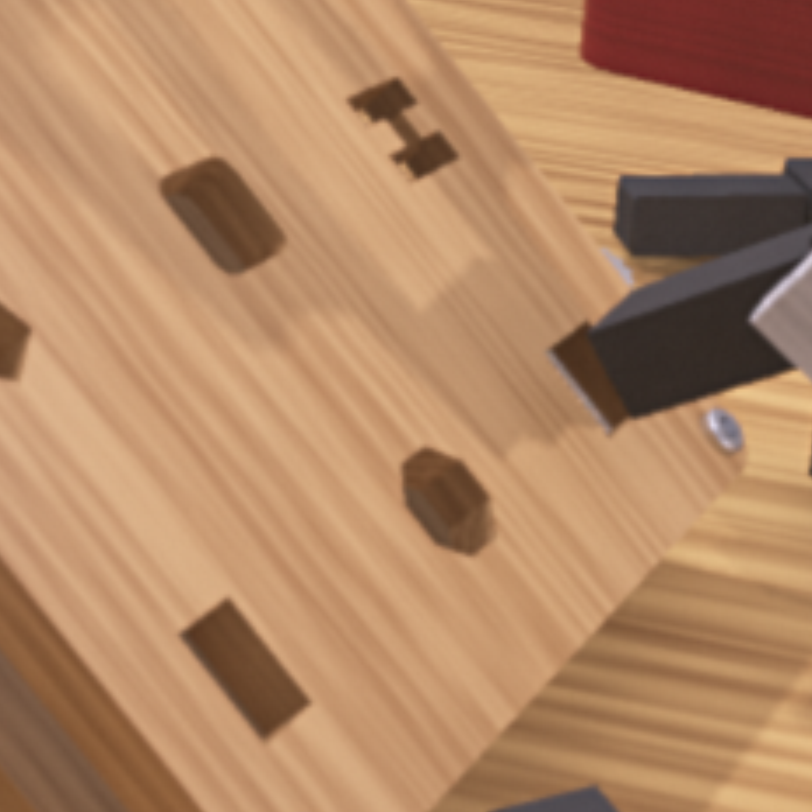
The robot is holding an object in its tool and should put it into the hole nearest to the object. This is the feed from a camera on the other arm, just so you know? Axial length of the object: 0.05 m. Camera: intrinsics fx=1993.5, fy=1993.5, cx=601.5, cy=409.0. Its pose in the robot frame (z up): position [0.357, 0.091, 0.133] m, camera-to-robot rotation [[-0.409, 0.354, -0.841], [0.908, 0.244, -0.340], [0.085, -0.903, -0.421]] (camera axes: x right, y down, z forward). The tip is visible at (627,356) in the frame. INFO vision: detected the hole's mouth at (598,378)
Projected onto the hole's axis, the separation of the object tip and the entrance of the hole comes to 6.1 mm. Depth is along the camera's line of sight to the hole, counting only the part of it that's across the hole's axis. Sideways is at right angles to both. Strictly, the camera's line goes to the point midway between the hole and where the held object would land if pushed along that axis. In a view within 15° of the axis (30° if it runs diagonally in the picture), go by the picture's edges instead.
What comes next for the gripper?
Swing the object's tail end 15 deg toward the top of the picture and 7 deg further from the camera, pivoting on its tip. Roll it 5 deg clockwise, as seen from its tail end. Move the object 1 mm further from the camera. Then guide it straight in.
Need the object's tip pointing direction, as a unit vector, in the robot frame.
[-0.12, -0.83, -0.54]
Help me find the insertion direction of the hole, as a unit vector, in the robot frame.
[0.00, -0.67, -0.74]
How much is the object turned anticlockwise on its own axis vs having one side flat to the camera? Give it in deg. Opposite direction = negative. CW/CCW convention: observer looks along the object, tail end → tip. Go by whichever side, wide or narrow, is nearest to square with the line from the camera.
16
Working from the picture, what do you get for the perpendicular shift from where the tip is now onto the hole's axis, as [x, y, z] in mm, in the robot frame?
[-1.4, 0.0, 0.0]
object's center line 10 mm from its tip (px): (692,334)
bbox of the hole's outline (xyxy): [542, 319, 651, 439]
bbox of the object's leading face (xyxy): [586, 300, 665, 413]
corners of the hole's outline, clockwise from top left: (542,353), (587,319), (651,401), (609,439)
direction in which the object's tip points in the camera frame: [-0.76, 0.24, 0.61]
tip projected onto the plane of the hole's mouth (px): (593,382)
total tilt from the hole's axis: 16 deg
